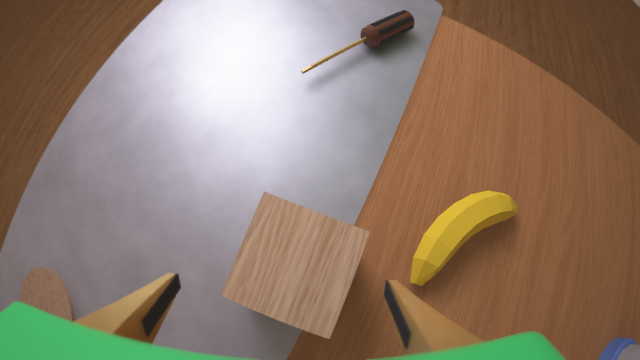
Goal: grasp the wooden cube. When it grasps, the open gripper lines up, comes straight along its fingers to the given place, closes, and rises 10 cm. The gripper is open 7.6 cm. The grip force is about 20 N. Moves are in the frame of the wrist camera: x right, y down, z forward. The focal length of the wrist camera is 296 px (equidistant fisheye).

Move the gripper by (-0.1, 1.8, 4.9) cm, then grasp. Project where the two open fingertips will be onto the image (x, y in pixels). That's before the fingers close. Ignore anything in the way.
(220, 283) and (361, 286)

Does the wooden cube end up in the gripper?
Yes

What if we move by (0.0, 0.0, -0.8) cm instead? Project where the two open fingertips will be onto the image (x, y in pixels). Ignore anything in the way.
(169, 287) and (389, 295)

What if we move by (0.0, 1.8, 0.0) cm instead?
(185, 323) and (381, 330)

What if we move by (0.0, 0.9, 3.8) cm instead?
(214, 274) and (367, 277)
